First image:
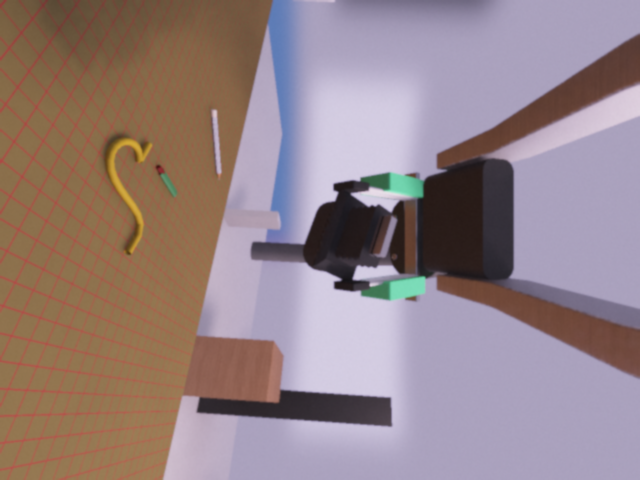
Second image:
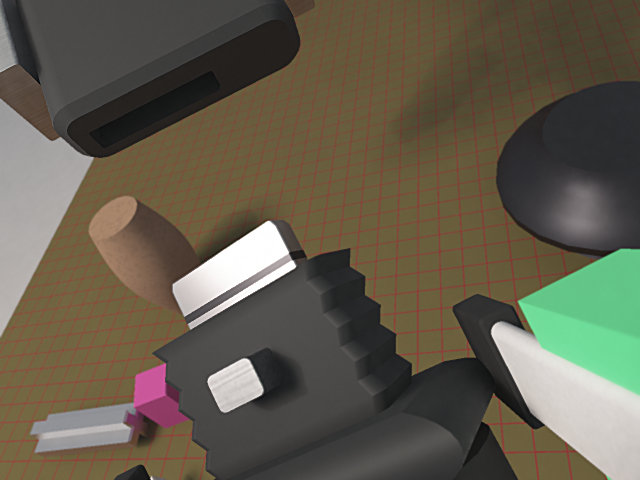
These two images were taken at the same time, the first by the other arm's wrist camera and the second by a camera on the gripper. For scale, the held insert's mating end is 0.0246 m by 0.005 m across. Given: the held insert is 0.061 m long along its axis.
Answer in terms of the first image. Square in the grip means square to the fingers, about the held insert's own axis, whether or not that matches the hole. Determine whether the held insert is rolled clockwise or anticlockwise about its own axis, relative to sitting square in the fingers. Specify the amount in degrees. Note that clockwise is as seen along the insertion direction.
23 degrees anticlockwise
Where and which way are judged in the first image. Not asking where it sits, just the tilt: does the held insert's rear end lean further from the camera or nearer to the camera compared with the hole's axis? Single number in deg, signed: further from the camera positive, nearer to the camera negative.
-16
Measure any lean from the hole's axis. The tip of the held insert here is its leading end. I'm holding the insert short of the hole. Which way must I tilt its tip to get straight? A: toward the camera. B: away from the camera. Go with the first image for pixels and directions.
A
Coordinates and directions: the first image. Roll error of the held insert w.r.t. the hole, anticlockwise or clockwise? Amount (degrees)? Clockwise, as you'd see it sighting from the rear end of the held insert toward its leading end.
24 degrees anticlockwise
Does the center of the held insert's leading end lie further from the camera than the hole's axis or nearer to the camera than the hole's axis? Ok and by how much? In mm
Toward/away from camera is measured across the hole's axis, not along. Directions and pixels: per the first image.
6.9 mm nearer
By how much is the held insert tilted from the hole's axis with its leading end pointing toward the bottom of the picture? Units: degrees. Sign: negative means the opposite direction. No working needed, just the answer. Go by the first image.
1
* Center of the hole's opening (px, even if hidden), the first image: [432, 236]
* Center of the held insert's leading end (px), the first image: [388, 236]
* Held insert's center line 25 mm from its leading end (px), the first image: [359, 236]
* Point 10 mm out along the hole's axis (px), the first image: [420, 236]
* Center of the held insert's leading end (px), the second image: [226, 253]
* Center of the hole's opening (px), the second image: [156, 110]
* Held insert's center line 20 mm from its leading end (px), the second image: [277, 357]
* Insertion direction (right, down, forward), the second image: [-0.42, -0.81, 0.41]
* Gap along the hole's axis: 29.4 mm
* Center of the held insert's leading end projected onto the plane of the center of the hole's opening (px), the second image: [174, 129]
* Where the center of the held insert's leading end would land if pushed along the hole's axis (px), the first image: [421, 235]
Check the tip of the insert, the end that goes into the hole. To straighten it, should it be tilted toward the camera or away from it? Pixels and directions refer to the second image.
Away from it
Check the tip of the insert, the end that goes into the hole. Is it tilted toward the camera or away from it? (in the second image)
Toward the camera
